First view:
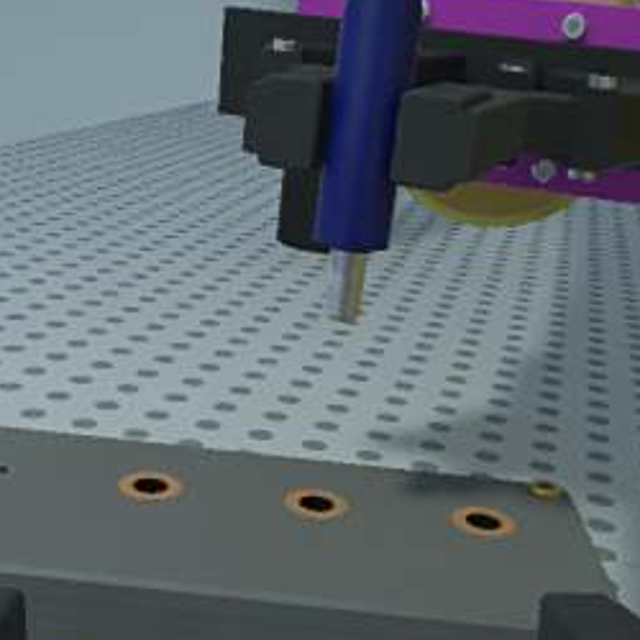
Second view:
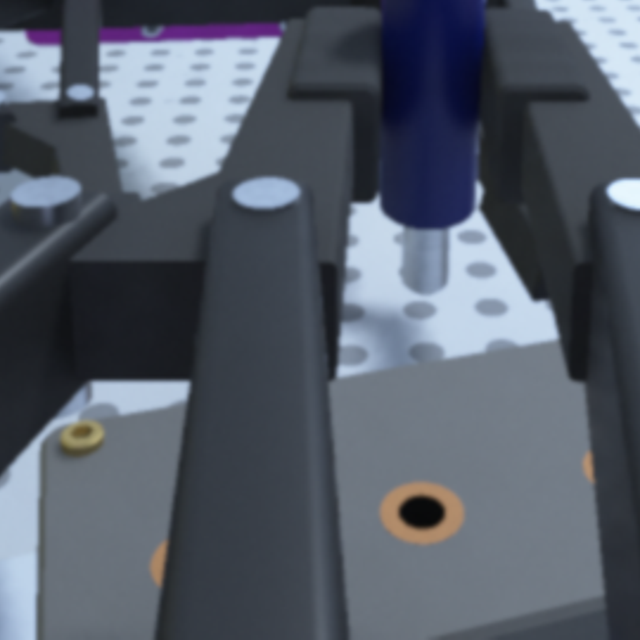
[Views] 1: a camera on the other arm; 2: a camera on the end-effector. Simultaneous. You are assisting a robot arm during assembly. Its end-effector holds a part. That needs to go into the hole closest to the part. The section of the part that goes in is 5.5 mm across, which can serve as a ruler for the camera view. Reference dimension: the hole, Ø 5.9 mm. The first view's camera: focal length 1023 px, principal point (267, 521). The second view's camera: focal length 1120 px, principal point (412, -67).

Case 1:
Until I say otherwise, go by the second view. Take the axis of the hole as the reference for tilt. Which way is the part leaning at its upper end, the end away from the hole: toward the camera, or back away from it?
Toward the camera
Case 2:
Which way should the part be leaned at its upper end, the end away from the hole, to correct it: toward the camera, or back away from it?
Back away from it
